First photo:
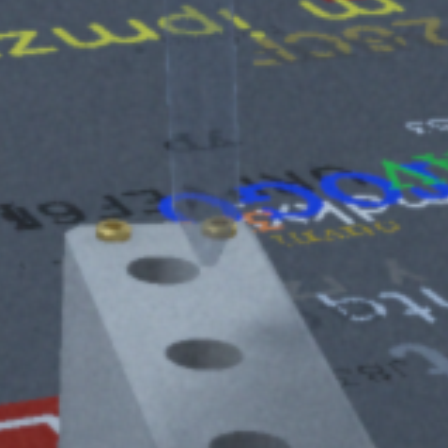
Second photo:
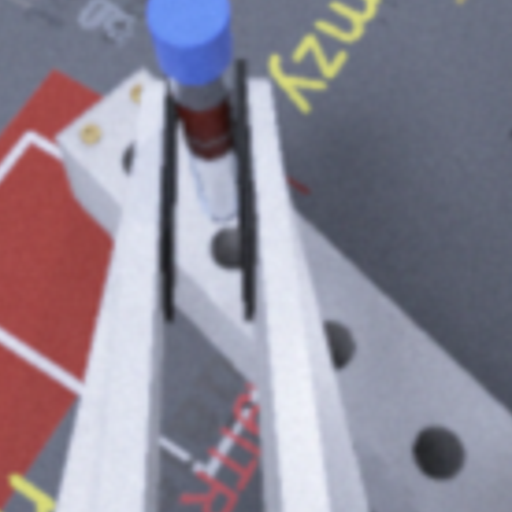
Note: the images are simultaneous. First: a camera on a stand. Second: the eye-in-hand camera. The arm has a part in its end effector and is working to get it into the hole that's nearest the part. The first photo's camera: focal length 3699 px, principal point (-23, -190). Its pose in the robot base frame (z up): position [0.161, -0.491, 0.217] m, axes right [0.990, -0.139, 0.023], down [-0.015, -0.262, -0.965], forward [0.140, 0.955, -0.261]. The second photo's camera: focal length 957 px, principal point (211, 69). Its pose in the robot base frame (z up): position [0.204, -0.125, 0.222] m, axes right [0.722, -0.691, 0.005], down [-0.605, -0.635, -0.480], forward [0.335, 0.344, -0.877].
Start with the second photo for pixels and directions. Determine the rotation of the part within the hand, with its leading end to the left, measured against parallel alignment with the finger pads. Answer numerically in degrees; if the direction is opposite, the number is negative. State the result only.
-4
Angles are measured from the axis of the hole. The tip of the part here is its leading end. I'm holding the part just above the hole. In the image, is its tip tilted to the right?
Yes
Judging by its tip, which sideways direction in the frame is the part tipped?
Right
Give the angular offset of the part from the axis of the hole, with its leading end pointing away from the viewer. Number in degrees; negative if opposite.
2
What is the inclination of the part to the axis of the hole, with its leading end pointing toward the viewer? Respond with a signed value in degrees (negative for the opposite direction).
-2
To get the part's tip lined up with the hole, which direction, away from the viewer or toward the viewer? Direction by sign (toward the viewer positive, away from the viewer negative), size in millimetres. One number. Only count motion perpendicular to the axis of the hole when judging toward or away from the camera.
3.4
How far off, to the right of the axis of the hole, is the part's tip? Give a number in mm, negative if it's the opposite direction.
-2.3
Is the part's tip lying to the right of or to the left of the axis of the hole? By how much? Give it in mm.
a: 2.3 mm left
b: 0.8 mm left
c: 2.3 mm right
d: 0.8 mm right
a
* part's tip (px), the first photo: (208, 264)
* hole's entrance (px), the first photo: (204, 354)
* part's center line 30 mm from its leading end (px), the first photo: (199, 26)
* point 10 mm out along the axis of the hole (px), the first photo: (207, 276)
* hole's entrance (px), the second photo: (232, 248)
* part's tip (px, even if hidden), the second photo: (223, 214)
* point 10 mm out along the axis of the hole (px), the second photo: (234, 231)
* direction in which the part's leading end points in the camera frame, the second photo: [0.07, 0.46, 0.89]
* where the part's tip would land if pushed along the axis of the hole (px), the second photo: (222, 231)
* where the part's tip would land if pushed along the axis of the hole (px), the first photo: (205, 341)
